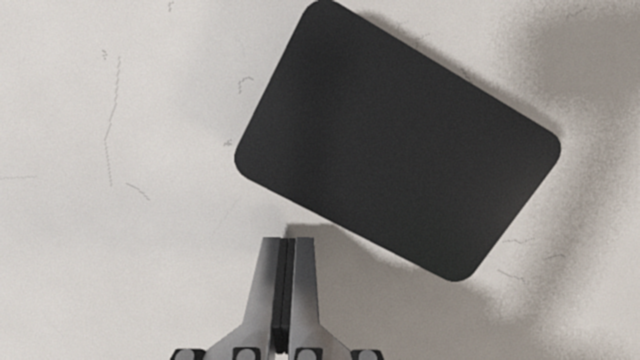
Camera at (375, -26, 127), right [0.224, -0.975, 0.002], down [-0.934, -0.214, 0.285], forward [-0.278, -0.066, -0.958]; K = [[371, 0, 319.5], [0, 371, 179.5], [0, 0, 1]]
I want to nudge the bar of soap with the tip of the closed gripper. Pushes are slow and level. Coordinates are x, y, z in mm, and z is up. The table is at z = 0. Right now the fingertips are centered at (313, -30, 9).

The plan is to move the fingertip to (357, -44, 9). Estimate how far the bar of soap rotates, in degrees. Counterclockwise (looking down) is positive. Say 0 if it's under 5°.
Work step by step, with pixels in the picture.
The push goes from (289, 253) to (360, 142).
In the picture, it goes mostly up.
The center of mass is at (389, 147).
The push's line passes left of the center of mass.
Pushing up, left of the center of mass, turns it clockwise.
Answer: -15
